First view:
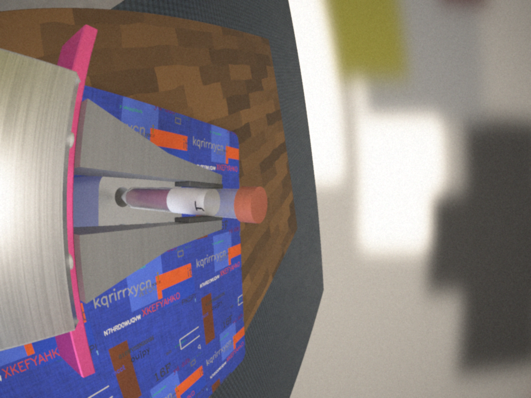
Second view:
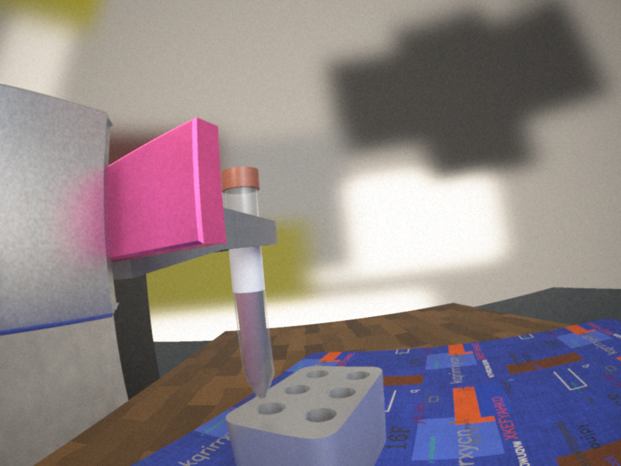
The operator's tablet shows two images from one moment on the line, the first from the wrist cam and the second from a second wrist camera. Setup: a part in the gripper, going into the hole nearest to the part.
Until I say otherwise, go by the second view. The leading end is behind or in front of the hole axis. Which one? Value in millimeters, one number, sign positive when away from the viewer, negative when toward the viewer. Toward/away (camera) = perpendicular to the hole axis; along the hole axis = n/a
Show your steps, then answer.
The second view: leading end at (262, 398), hole at (270, 408)
The first view: leading end at (123, 196), hole at (122, 197)
Let g be the gap along the axis, d the offset away from the second view's camera, and s the offset to the right in the second view
s ≈ -3.3 mm
In the second view it looks 5.7 mm out along the axis: 0.91 g + 0.41 d = 5.7
In the first view it looks -0.1 mm across the axis (down is positive): -0.57 d + 0.82 s = -0.1
Solving: g = 8.3 mm, d = -4.6 mm
=> -4.6
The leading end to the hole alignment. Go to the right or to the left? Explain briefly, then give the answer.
Leading end at (262, 398), hole at (270, 408)
Gap along the axis ≈ 8.3 mm
Pushed straight in, it lands at (264, 412)
Its miss has a component of 6.3 px to the left
Scale that way ≈ 1.93 px/mm
Offset = 6.3 / 1.93 = 3.3 mm
=> right
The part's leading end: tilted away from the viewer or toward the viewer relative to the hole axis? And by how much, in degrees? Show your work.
If it were straight, the part would be seen about 68° from end-on
It's seen about 64° from end-on
Its rear end leans 68 - 64 = 4° toward the viewer, so its leading end points away from the viewer
=> away, 4°
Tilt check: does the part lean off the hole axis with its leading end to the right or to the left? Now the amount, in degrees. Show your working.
Leading end at (262, 398)
50 mm back along its center line: (250, 303)
If it were straight, that would be at (249, 302)
The difference has a component of 0.4 px to the right
At about 2.07 px/mm, that's 0.4 / 2.07 = 0.2 mm
Its rear end leans asin(0.2 / 50) = 0° that way
=> 0°
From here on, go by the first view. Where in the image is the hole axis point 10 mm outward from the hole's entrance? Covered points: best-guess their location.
(130, 196)
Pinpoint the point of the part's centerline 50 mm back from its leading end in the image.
(168, 199)
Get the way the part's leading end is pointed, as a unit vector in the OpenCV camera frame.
[-0.90, -0.04, 0.43]
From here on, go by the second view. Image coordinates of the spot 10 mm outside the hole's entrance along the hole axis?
(268, 391)
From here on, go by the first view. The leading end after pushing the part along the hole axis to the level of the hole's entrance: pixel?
(117, 196)
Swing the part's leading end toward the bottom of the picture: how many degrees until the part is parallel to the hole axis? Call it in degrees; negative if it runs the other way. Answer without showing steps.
+2
